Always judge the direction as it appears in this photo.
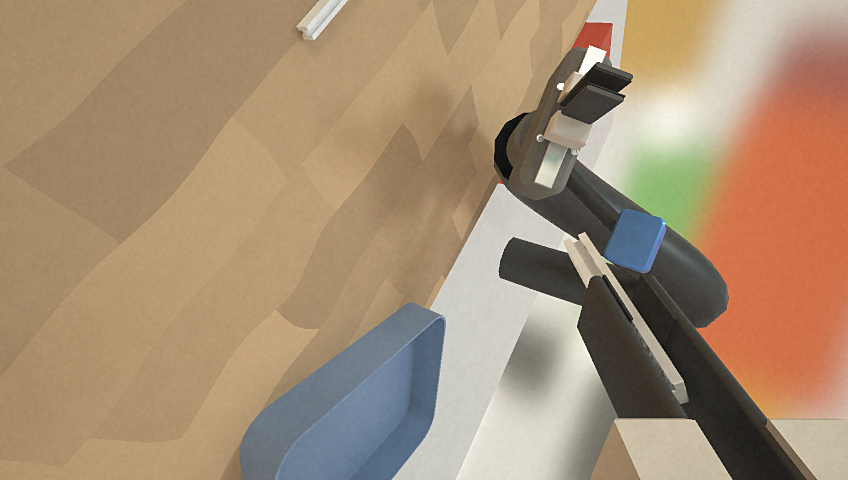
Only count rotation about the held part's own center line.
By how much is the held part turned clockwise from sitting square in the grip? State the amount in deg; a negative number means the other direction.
-27
